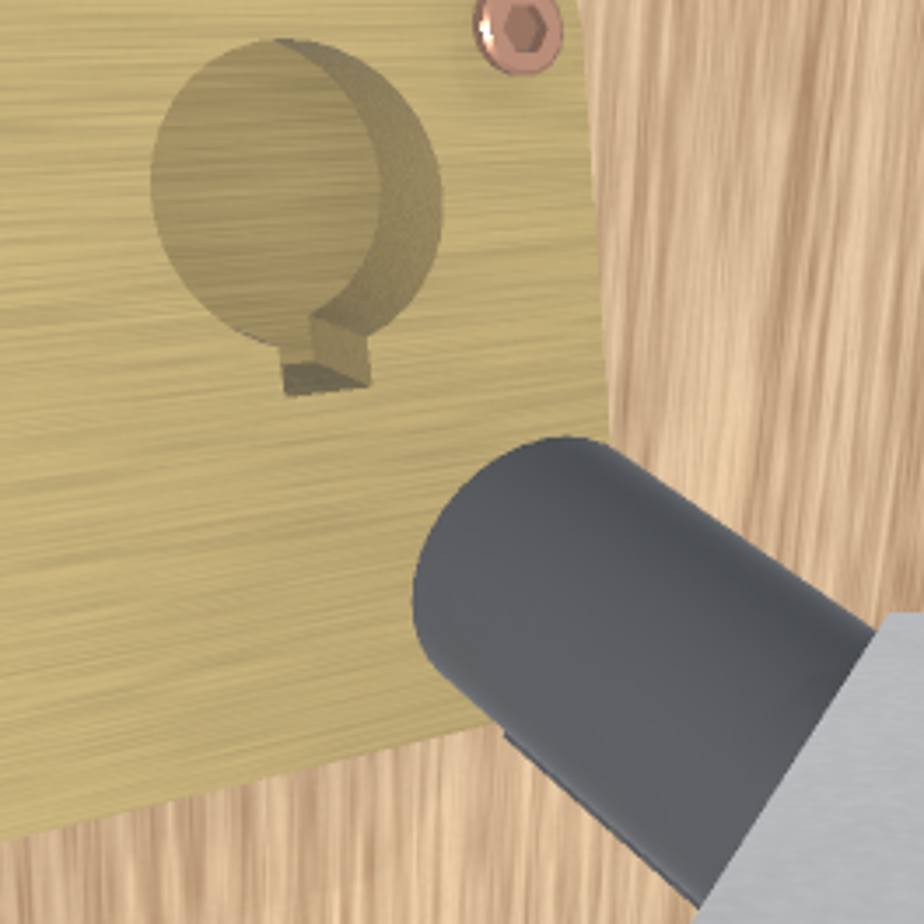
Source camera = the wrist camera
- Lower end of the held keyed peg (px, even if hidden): [535, 567]
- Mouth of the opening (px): [303, 199]
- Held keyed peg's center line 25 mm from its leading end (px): [771, 752]
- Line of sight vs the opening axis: 20.6°

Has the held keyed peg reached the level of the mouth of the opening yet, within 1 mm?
No
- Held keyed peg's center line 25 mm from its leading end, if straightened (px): [737, 673]
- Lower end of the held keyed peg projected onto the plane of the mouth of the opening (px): [393, 492]

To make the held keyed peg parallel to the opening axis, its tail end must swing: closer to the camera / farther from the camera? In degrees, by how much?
Closer, 11.8°

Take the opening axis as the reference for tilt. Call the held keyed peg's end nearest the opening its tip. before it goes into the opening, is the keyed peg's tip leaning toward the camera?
yes

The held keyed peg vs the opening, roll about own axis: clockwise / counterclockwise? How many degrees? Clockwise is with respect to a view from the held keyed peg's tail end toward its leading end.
0.0°

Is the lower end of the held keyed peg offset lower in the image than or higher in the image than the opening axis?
Lower

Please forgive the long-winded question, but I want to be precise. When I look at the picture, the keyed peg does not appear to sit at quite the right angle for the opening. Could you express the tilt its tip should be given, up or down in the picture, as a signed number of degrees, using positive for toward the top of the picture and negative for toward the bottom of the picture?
-9.0°

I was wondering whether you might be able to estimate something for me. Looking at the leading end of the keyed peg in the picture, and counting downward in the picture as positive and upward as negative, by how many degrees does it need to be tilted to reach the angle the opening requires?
+9.0°

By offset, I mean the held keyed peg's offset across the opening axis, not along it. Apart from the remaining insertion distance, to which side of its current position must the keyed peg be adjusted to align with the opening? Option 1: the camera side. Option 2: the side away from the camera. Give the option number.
1
